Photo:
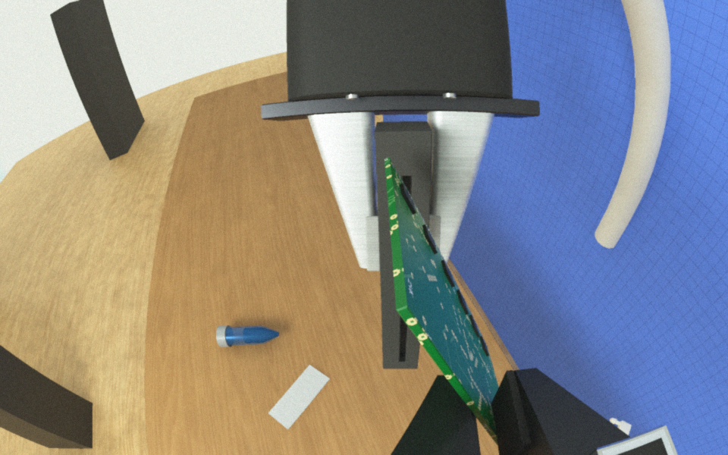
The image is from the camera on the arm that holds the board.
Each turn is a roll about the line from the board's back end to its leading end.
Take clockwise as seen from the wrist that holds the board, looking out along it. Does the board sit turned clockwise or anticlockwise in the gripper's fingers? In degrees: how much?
27° anticlockwise
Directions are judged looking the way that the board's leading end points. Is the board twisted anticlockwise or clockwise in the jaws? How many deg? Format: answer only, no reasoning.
27° anticlockwise
